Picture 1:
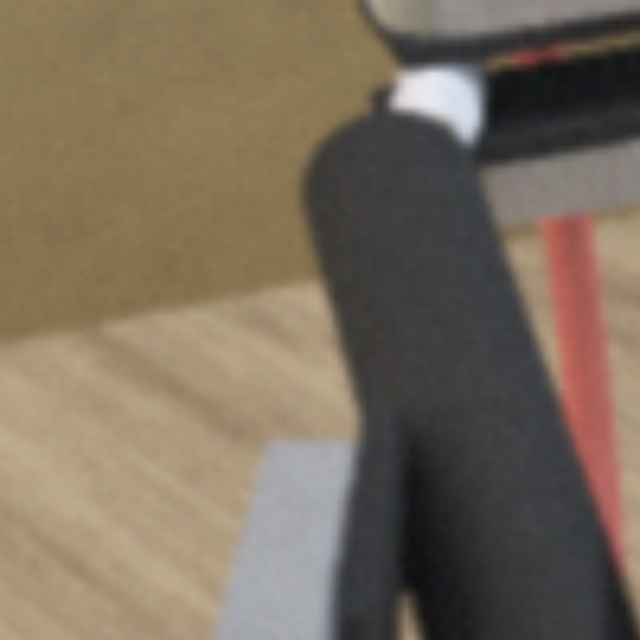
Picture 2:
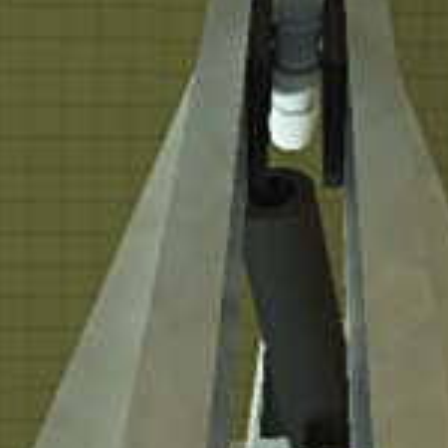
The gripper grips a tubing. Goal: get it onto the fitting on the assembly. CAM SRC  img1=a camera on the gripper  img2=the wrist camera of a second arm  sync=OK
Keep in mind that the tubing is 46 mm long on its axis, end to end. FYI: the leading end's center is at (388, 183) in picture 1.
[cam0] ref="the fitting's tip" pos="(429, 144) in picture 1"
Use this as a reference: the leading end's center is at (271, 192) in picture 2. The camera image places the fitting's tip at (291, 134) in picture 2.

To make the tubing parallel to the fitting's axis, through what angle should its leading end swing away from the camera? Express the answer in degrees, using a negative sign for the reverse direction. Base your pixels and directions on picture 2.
-12
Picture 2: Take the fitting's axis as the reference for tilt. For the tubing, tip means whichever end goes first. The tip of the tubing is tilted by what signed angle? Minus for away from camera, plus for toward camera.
-12°
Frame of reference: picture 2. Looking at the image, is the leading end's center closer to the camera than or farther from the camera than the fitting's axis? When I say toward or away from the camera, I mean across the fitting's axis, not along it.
Farther
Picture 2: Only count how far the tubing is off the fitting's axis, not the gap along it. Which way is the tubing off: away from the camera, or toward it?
away
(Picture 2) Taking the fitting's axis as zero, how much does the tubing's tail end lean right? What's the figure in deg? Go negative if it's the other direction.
13
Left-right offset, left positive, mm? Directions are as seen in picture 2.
1.6 mm
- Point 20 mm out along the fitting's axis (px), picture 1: (400, 290)
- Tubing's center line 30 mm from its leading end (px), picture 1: (508, 567)
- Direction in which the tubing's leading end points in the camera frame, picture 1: [-0.19, -0.60, 0.78]
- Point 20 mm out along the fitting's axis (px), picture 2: (282, 264)
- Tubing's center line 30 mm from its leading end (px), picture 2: (319, 406)
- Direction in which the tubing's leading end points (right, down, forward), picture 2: [-0.17, -0.83, -0.53]
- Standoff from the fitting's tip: 9.8 mm
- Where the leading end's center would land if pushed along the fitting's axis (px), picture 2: (274, 124)
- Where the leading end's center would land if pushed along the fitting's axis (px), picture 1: (403, 117)
